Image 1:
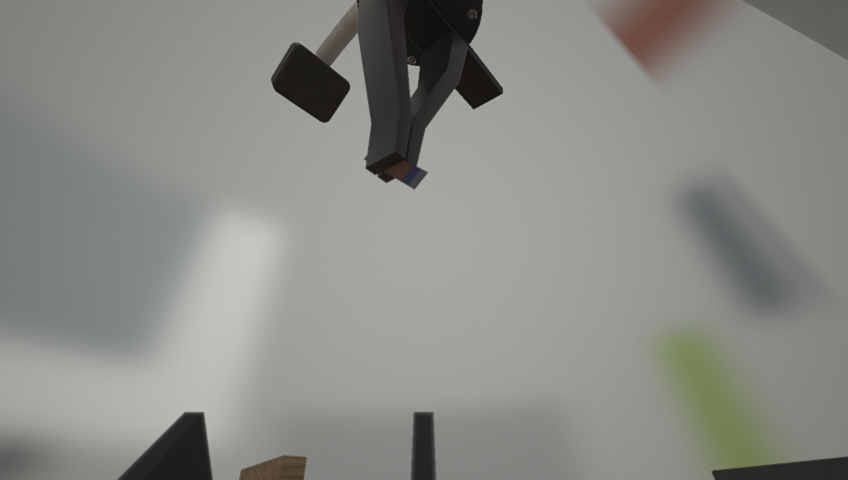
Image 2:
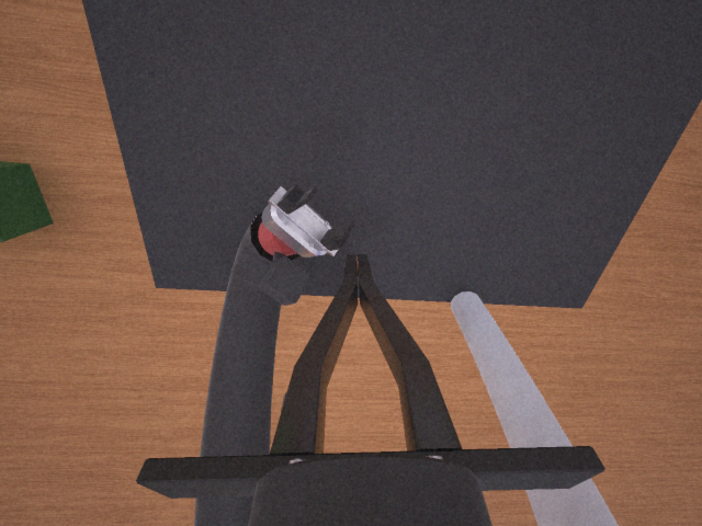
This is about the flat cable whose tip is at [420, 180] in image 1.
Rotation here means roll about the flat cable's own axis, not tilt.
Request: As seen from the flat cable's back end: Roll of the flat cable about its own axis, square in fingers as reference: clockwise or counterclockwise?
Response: Counterclockwise

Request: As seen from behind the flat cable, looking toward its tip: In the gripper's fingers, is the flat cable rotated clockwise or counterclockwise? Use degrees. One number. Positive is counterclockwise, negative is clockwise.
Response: 5

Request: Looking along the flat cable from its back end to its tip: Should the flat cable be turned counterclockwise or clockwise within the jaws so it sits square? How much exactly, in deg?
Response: Clockwise, 5°
